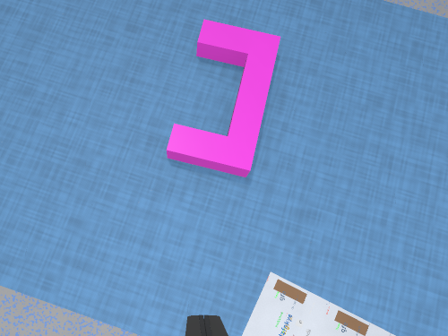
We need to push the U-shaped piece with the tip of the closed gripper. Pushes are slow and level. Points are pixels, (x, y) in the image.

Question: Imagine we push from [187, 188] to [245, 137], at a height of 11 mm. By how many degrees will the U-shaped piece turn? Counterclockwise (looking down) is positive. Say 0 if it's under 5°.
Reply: 15
